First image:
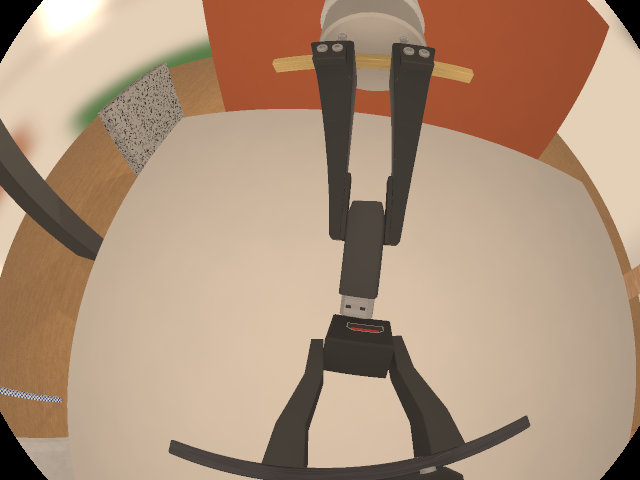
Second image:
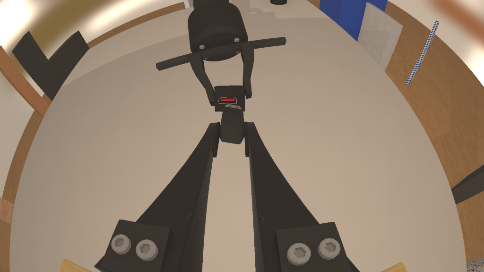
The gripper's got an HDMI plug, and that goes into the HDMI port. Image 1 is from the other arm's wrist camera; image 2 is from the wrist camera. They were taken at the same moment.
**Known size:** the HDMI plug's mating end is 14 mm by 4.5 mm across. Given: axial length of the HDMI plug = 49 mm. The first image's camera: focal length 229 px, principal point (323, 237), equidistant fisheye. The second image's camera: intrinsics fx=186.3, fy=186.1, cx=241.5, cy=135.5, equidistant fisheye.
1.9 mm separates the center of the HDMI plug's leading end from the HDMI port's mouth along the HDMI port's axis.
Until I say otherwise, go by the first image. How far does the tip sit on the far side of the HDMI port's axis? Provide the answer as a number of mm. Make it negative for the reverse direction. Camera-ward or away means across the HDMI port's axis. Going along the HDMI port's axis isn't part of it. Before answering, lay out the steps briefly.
Tip at (355, 316), HDMI port at (365, 328)
Gap along the axis ≈ 1.9 mm
Pushed straight in, it lands at (354, 320)
Its miss has a component of 6.3 px further from the camera
Scale that way ≈ 1.12 px/mm
Offset = 6.3 / 1.12 = 5.6 mm
=> 5.6

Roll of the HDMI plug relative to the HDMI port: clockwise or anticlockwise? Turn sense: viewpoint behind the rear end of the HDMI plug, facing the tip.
Clockwise

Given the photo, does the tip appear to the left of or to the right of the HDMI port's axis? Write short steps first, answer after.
Tip at (355, 316), HDMI port at (365, 328)
Gap along the axis ≈ 1.9 mm
Pushed straight in, it lands at (354, 320)
Its miss has a component of 11.7 px to the left
Scale that way ≈ 2.38 px/mm
Offset = 11.7 / 2.38 = 4.9 mm
=> Left

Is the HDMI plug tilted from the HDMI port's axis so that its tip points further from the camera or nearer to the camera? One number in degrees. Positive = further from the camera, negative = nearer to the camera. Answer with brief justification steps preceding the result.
If it were straight, the HDMI plug would be seen about 63° from end-on
It's seen about 76° from end-on
Its rear end leans 76 - 63 = 13° further from the camera, so its tip points nearer to the camera
=> -13

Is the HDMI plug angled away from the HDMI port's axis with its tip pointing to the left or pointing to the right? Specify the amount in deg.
Right, 1°

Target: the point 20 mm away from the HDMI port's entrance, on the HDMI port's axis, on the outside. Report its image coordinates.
(372, 282)

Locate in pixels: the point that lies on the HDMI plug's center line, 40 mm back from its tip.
(365, 223)

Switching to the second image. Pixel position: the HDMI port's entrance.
(227, 100)

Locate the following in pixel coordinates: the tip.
(233, 107)

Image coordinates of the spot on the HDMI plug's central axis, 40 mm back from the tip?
(231, 131)

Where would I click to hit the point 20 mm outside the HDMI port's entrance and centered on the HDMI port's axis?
(225, 103)

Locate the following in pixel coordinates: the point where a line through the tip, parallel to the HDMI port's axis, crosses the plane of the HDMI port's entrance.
(233, 107)
